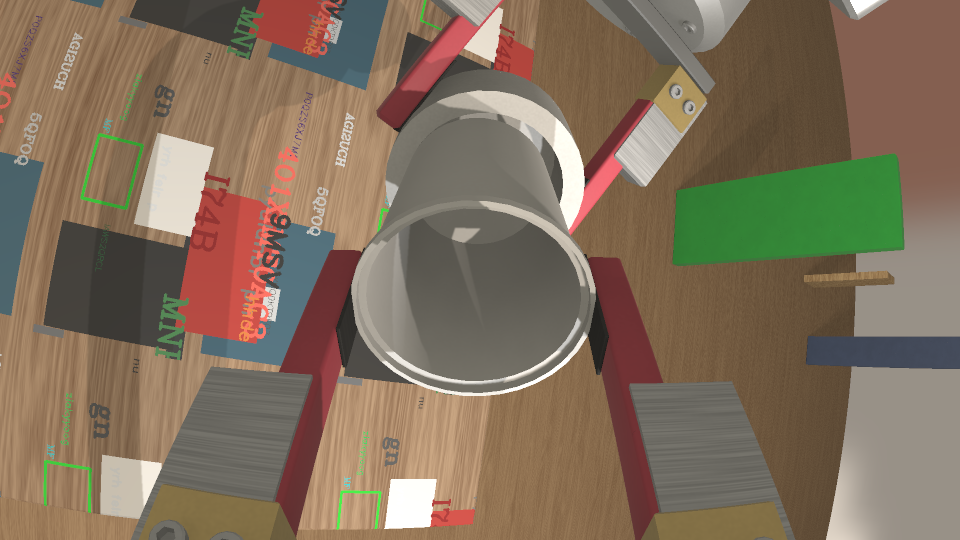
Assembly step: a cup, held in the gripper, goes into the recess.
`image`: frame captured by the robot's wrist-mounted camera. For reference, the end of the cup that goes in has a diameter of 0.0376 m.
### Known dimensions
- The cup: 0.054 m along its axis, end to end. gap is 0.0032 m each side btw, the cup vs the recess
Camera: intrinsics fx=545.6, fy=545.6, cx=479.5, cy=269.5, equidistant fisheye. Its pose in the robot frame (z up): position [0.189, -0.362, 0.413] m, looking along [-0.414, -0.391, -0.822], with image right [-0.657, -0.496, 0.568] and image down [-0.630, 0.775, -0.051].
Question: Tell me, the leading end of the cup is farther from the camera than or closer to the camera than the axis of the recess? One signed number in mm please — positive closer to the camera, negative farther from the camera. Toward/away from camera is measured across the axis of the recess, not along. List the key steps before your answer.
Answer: Leading end at (477, 184), recess at (484, 187)
Gap along the axis ≈ 7.1 mm
Pushed straight in, it lands at (477, 174)
Its miss has a component of 13.3 px closer to the camera
Scale that way ≈ 3.25 px/mm
Offset = 13.3 / 3.25 = 4.1 mm
=> 4.1
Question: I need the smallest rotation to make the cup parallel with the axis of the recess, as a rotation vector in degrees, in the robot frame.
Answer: [0, 0, 0]
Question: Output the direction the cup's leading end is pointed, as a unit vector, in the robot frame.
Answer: [0.00, -0.76, -0.65]
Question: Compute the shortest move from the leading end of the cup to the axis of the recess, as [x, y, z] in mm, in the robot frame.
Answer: [-4.5, 0.8, -0.9]
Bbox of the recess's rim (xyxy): [406, 113, 562, 253]
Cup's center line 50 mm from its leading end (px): (473, 297)
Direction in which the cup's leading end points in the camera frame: [0.01, -0.56, 0.83]
